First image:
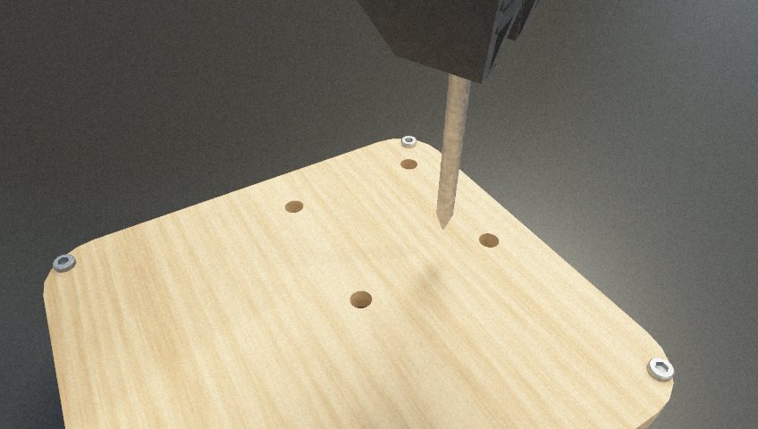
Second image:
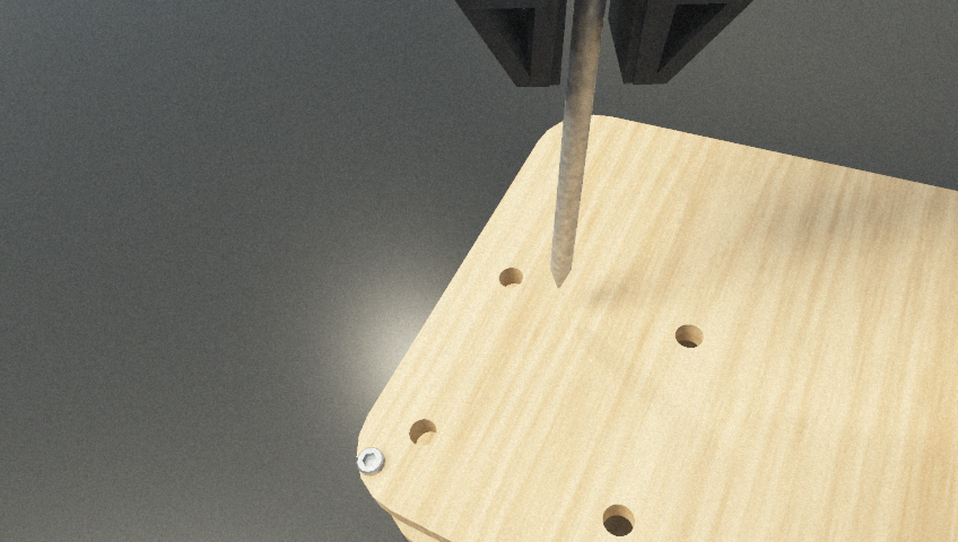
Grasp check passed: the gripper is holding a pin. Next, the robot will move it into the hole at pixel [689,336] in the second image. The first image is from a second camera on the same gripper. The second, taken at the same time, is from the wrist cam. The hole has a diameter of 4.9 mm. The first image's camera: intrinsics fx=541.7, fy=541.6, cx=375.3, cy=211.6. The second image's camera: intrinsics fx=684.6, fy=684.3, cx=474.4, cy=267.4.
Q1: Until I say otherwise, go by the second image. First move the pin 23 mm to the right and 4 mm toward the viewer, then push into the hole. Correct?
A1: No. Swing the pin's tail end 6.5° to the left and 4.4° toward the viewer, pivoting on its tip. Then make that move, and guide it straight in.
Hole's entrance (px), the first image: x=360, y=299
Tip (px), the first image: x=442, y=228
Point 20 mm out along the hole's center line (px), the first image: x=358, y=234
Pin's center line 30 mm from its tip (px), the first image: x=454, y=129
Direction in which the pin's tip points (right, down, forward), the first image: [0.02, 0.64, 0.76]
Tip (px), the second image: x=558, y=287
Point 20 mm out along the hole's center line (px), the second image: x=701, y=270
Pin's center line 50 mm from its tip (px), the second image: x=585, y=40
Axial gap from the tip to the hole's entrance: 7 mm
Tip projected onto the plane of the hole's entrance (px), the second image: x=560, y=308
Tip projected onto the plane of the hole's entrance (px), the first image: x=440, y=250
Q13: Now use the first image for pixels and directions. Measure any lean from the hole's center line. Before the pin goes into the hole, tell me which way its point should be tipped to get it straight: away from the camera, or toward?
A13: Toward
